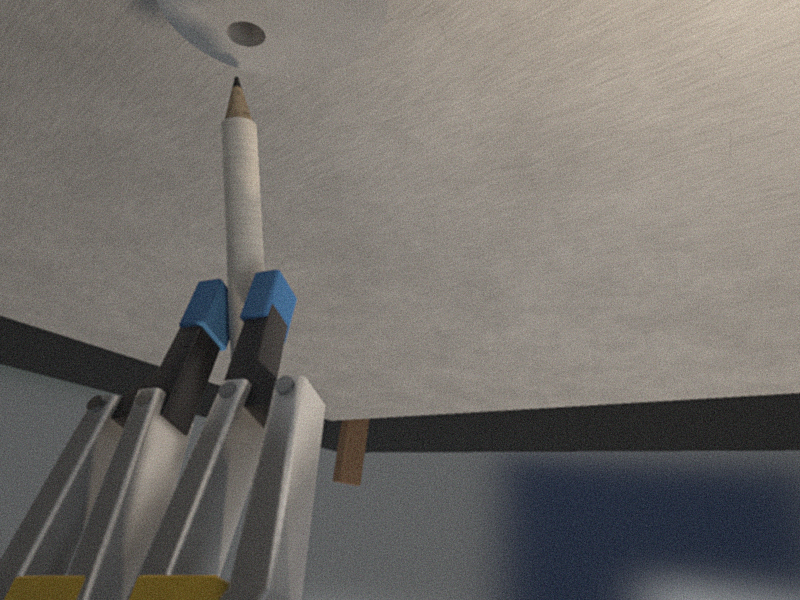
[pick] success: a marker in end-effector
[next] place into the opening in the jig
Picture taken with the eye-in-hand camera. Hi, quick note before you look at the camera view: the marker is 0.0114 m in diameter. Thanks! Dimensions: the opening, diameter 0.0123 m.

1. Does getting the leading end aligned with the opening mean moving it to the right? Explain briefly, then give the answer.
Leading end at (236, 77), opening at (246, 34)
Gap along the axis ≈ 10.1 mm
Pushed straight in, it lands at (236, 50)
Its miss has a component of 10.1 px to the left
Scale that way ≈ 3.15 px/mm
Offset = 10.1 / 3.15 = 3.2 mm
=> yes
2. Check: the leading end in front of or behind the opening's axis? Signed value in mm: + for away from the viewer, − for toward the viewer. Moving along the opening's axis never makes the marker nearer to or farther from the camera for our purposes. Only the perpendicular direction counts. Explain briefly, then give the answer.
Leading end at (236, 77), opening at (246, 34)
Gap along the axis ≈ 10.1 mm
Pushed straight in, it lands at (236, 50)
Its miss has a component of 17.1 px away from the viewer
Scale that way ≈ 1.94 px/mm
Offset = 17.1 / 1.94 = 8.8 mm
=> 8.8
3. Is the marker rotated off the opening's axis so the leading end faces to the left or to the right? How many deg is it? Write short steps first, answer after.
Leading end at (236, 77)
50 mm back along its center line: (243, 218)
If it were straight, that would be at (237, 218)
The difference has a component of 5.8 px to the right
At about 3.24 px/mm, that's 5.8 / 3.24 = 1.8 mm
Its tail end leans asin(1.8 / 50) = 2° that way, so its leading end points to the left
=> 2 deg left
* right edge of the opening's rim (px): (265, 37)
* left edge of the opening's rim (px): (226, 31)
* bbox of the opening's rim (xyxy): [226, 21, 265, 46]
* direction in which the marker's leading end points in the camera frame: [-0.09, -0.98, 0.16]
